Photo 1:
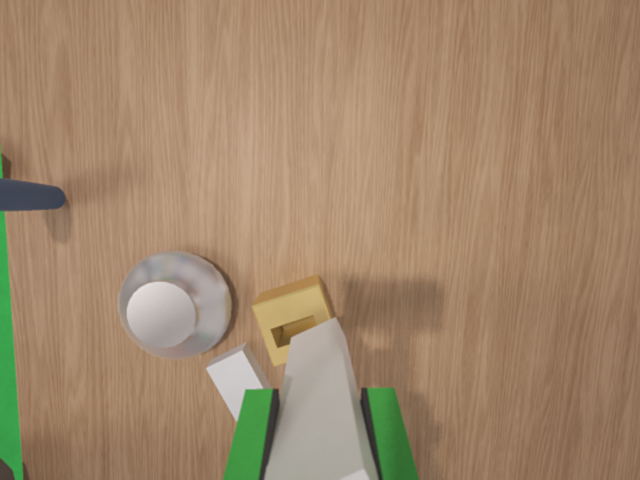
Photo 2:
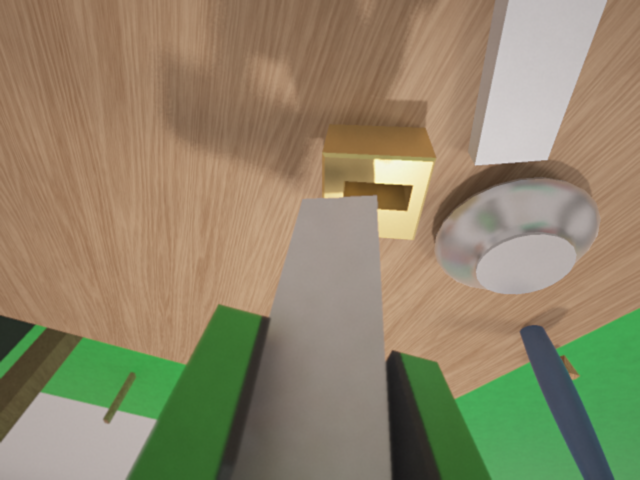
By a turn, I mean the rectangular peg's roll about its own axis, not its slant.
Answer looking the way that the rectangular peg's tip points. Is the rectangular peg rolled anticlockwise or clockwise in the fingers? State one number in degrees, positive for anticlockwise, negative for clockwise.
25
